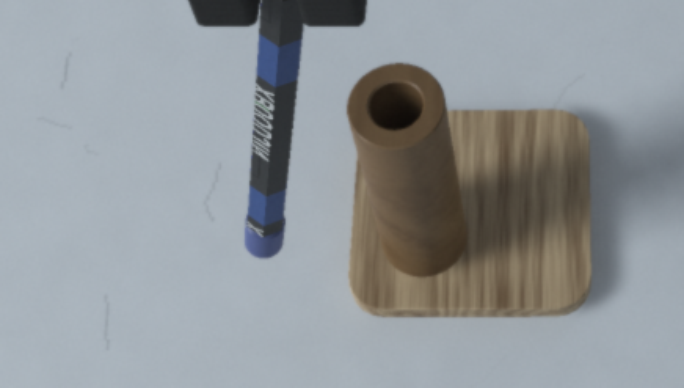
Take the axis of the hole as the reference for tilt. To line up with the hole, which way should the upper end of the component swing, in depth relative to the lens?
Away from the lens
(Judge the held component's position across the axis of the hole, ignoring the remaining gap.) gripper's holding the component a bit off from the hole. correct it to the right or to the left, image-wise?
to the right
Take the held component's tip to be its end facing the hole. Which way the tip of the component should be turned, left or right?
It should be turned to the right.
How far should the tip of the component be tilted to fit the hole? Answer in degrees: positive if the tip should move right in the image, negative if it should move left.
+11°
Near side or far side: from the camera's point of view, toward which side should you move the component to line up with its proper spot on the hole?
Far side
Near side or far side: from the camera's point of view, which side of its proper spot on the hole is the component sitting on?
Near side
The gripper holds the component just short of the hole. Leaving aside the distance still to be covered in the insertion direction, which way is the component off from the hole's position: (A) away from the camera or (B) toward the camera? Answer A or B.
B
